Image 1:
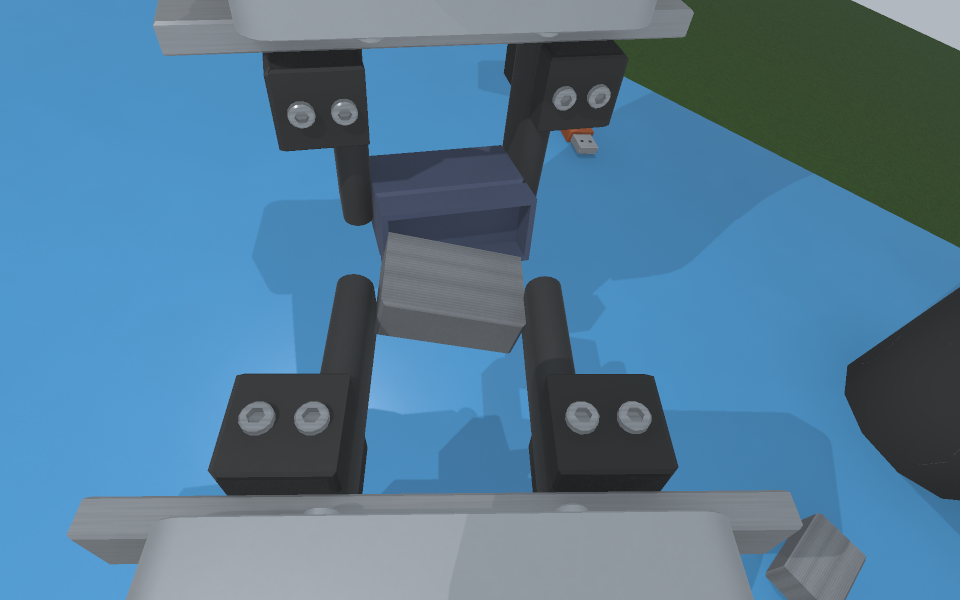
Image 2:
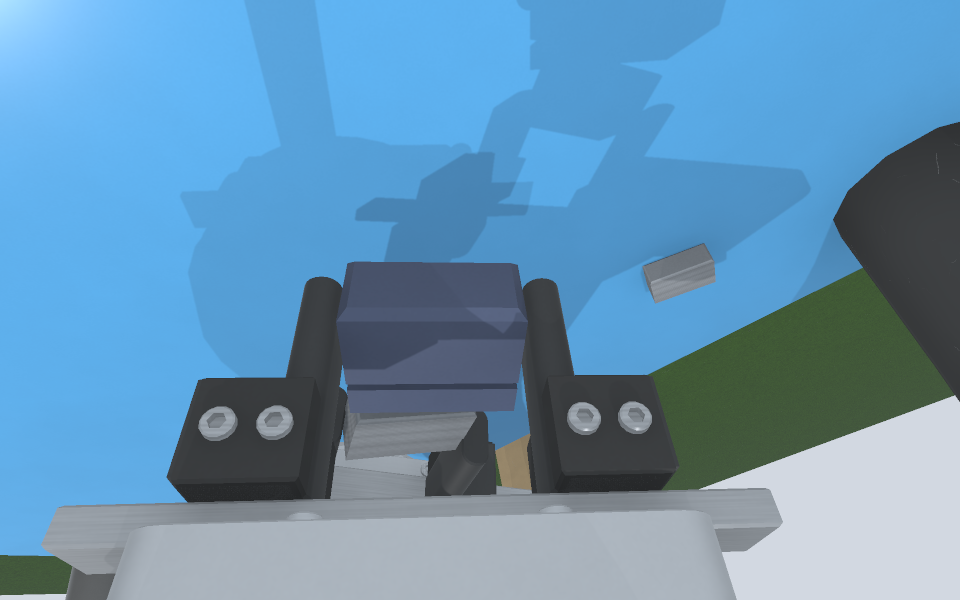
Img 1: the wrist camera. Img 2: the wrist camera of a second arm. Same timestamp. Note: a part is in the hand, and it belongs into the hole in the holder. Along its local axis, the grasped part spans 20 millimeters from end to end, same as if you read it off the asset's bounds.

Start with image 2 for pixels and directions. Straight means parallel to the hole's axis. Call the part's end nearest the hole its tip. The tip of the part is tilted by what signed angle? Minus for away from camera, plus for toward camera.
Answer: +8°
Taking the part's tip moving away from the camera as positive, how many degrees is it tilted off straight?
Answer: -8°
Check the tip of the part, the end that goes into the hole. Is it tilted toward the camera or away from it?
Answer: Toward the camera
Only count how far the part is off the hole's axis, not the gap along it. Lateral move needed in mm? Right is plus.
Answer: 4 mm
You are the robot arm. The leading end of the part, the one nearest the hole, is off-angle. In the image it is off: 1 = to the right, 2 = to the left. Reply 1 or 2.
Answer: 1
